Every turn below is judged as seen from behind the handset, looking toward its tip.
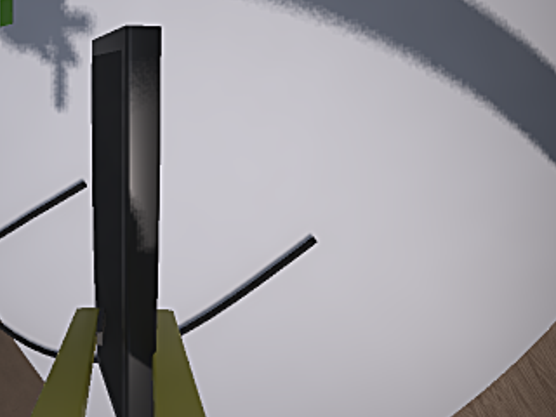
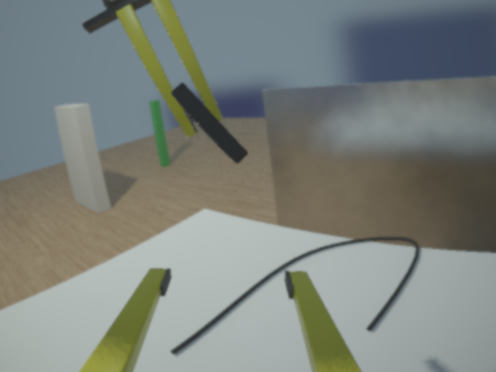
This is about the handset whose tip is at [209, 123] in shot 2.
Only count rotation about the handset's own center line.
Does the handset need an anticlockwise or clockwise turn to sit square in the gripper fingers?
anticlockwise
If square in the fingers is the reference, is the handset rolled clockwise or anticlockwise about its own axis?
clockwise
